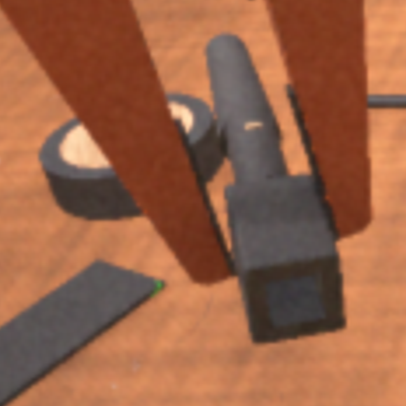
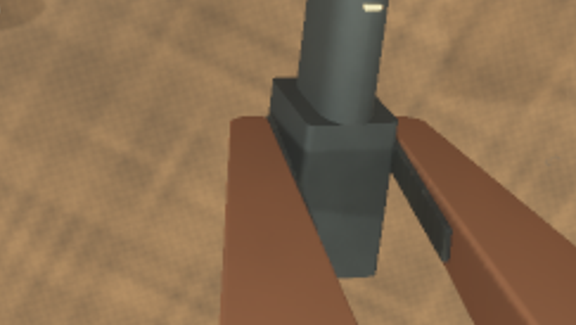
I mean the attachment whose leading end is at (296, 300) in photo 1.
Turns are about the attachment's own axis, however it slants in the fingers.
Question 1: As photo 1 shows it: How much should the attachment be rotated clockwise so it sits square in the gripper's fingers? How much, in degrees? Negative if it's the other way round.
-10
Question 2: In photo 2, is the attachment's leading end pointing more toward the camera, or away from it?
away
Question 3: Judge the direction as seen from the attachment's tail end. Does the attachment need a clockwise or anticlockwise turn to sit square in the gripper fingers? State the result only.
clockwise
